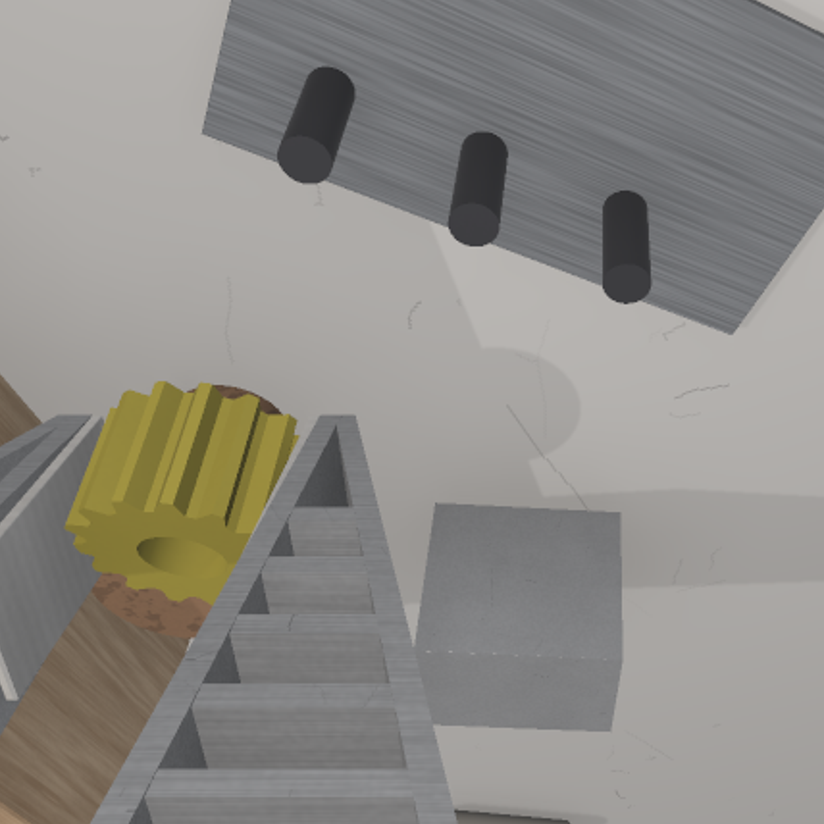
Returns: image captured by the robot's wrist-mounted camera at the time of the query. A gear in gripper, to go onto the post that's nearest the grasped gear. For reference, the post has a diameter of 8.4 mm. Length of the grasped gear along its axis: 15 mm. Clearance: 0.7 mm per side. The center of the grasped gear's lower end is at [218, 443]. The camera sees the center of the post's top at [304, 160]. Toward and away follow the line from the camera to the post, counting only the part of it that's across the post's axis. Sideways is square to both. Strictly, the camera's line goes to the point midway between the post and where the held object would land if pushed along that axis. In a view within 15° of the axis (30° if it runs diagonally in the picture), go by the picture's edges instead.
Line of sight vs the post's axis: 34 deg
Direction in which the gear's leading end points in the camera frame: [0.06, -0.83, 0.55]
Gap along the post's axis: 58 mm
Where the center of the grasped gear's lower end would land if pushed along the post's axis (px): [310, 180]

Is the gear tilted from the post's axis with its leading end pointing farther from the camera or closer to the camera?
Closer

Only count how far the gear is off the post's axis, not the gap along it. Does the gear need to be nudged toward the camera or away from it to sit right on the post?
Toward it

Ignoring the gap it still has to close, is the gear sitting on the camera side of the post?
No
